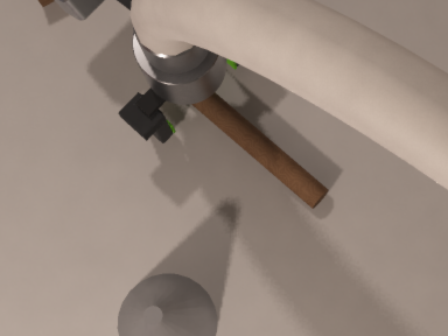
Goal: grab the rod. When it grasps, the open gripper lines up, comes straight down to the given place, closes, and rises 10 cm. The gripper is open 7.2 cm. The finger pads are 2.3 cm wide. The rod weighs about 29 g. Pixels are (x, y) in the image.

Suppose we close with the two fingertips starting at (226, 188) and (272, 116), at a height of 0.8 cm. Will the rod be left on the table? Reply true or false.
false
